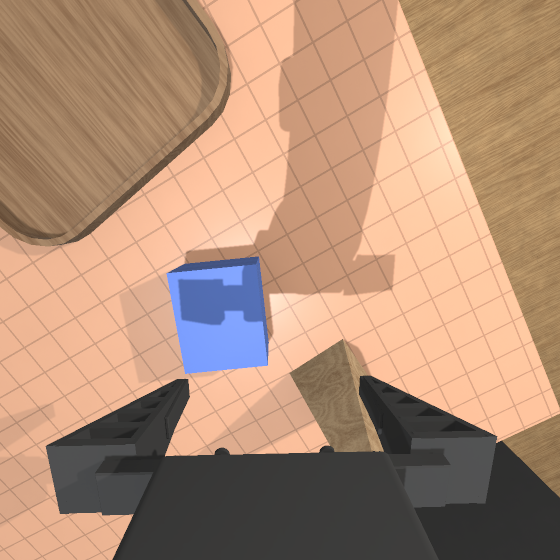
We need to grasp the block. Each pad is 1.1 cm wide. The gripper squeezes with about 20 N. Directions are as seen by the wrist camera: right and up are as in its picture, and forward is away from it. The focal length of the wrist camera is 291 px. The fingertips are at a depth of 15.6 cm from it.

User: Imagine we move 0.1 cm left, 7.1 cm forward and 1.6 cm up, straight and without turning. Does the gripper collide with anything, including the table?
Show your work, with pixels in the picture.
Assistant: Path of the gripper's tip: [274, 386] to [274, 333]
Height above the table: 10.8 cm to 3.5 cm
After 6.7 cm, a finger hits the block at [212, 343].
Answer: Yes

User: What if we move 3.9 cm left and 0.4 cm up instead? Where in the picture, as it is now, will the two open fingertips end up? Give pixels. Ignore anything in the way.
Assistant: [116, 381] and [287, 378]

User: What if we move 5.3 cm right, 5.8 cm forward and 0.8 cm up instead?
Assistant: [286, 347] and [409, 345]

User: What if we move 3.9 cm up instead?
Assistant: [189, 315] and [359, 312]

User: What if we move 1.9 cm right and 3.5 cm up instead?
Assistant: [225, 322] and [395, 320]

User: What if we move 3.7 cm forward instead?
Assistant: [206, 367] and [344, 364]

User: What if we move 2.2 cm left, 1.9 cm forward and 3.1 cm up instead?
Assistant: [162, 323] and [313, 321]

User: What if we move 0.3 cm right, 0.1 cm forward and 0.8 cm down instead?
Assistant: [195, 401] and [364, 398]
